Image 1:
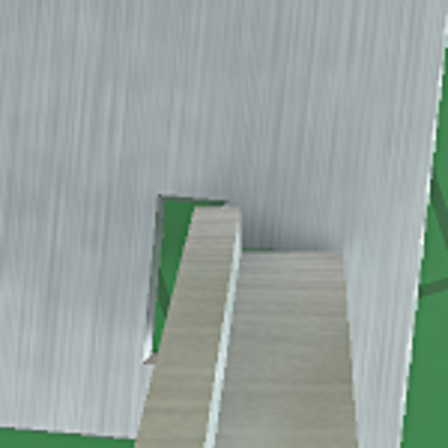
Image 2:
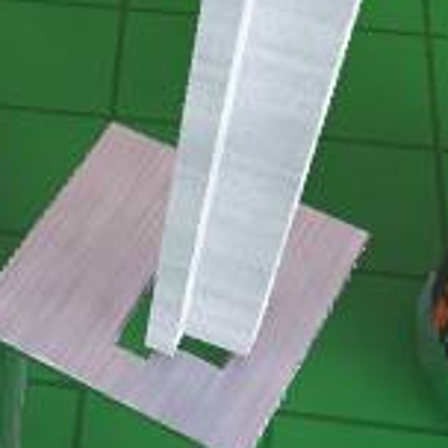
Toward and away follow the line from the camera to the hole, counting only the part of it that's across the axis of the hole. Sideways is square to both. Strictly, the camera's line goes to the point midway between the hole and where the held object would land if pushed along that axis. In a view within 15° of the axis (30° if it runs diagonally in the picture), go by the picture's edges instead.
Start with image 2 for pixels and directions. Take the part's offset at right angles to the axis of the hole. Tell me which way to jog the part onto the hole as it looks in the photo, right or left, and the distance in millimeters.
Left, 3 millimeters

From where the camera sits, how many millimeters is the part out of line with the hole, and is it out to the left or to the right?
3 mm, to the right

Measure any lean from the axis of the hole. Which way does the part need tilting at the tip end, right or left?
Left

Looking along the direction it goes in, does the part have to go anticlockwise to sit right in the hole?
No

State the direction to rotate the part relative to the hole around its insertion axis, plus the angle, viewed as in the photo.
clockwise, 5°
